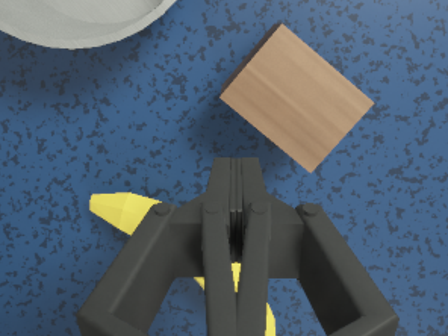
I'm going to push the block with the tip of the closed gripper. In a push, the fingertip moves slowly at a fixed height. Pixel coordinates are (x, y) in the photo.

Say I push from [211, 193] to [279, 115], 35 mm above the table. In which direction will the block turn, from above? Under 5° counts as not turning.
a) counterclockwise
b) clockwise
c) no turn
c
